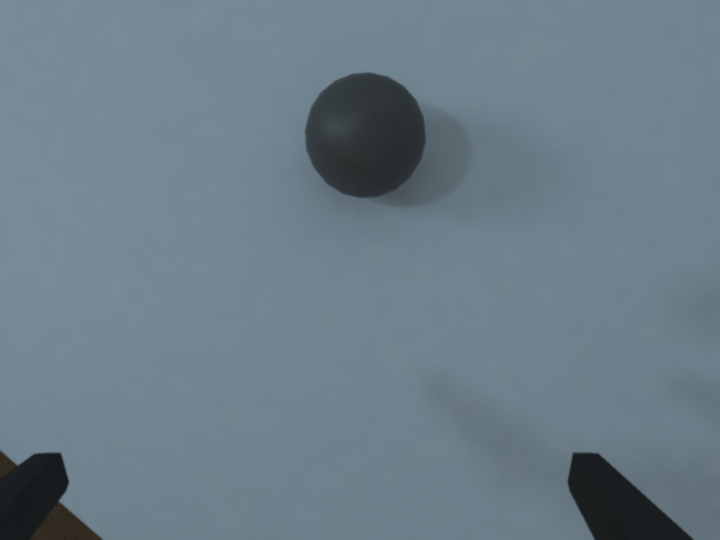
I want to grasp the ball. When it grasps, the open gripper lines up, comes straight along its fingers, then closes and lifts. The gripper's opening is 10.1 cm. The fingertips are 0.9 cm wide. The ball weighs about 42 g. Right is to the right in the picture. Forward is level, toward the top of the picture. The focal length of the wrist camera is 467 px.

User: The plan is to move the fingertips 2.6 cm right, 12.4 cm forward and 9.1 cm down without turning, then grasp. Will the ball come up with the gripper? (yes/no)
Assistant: no

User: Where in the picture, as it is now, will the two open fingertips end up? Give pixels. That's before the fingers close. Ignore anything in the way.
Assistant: [281, 88] and [525, 85]

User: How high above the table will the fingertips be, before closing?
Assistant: 3.3 cm
